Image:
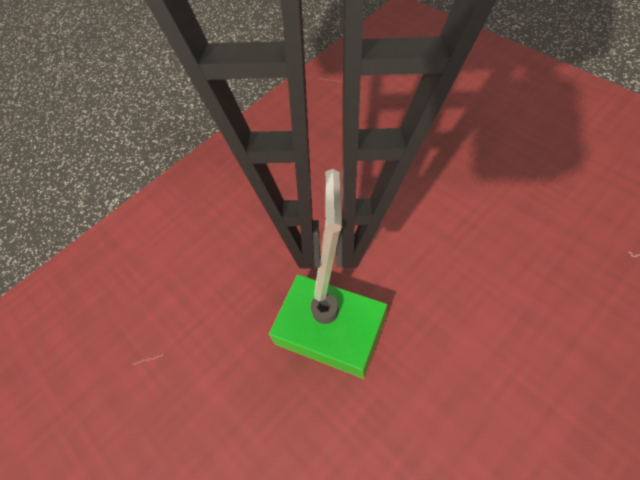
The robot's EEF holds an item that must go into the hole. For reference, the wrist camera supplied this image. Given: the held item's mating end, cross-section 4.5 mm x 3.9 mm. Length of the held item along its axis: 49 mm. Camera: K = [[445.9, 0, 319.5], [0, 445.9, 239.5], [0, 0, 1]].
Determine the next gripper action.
Tilt the item's top 11.4° to the left, pivoting on its leading end. Turn it 23.3° clockwise, as seen from its top. Shift the item 2 mm nearer to the camera. Then slide it straight in.
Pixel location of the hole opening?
(323, 305)
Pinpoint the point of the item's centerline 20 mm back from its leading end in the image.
(324, 268)
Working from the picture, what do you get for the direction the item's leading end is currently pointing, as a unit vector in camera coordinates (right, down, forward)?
[-0.08, 0.53, 0.84]
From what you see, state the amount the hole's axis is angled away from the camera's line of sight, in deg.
22.9
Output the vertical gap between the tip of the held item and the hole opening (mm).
4
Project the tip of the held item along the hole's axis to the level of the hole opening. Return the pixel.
(321, 300)
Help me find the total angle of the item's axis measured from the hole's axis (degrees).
11.4
